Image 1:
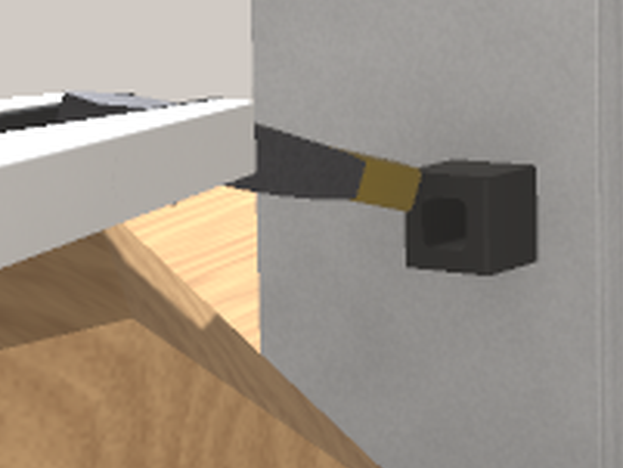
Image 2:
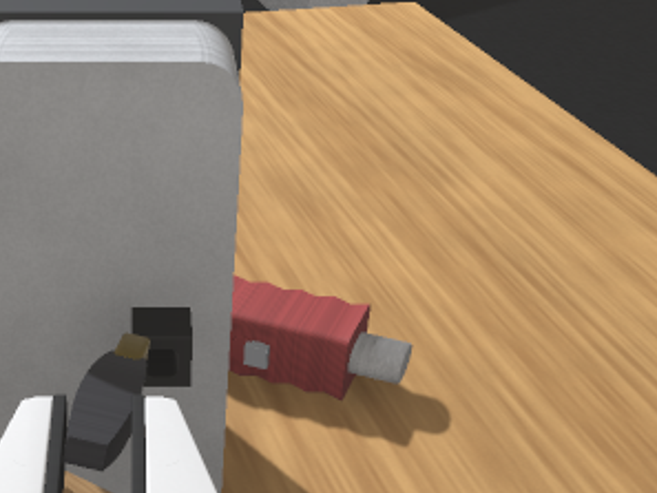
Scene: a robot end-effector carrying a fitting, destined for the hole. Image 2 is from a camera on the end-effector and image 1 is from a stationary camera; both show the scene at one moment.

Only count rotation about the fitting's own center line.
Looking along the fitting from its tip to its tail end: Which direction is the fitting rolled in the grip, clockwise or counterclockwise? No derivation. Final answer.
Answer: Counterclockwise

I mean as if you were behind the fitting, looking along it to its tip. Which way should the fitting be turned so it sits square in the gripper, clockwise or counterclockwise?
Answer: Counterclockwise
